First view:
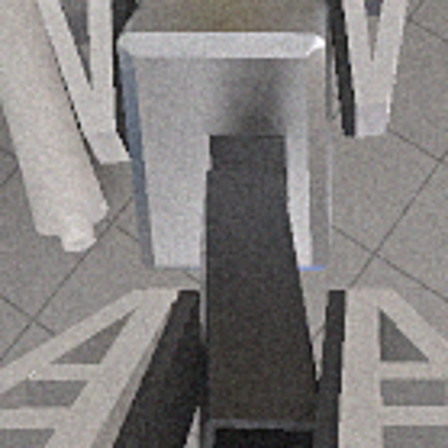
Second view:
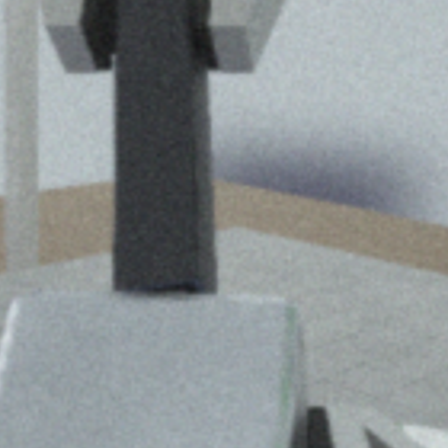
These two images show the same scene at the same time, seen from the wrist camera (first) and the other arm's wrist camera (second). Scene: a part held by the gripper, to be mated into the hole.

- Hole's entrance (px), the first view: [248, 169]
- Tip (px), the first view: [241, 207]
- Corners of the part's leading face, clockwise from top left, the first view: [206, 168], [283, 174], [275, 244], [199, 239]
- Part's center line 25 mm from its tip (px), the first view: [248, 292]
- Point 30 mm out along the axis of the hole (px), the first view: [224, 292]
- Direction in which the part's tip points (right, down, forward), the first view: [-0.16, -0.34, 0.93]
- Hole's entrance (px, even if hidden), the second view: [154, 382]
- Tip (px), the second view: [167, 304]
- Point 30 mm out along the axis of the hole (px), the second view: [188, 172]
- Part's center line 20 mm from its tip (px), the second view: [164, 158]
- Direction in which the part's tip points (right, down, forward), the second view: [0.06, 0.86, -0.51]
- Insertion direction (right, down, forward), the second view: [-0.08, 0.79, -0.61]
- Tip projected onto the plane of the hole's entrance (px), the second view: [154, 383]
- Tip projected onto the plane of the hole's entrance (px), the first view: [248, 169]
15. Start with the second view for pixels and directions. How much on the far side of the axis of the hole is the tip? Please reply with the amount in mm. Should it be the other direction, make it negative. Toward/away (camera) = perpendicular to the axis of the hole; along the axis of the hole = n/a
0
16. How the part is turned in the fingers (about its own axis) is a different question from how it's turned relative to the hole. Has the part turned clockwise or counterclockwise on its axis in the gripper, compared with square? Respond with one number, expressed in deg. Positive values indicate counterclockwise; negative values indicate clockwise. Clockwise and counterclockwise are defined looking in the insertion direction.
-7.6
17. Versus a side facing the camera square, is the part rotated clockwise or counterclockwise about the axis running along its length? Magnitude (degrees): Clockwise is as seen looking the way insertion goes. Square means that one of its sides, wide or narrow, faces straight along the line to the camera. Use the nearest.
16.2 deg clockwise
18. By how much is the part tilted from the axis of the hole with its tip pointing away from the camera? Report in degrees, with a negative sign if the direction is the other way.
6.0
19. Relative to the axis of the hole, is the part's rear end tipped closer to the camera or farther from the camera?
Closer
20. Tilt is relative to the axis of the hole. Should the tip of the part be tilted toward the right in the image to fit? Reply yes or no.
no
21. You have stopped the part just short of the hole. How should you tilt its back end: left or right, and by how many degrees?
Right, 9.1°
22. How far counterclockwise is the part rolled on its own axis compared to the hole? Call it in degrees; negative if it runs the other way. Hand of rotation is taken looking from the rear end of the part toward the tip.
-8.1
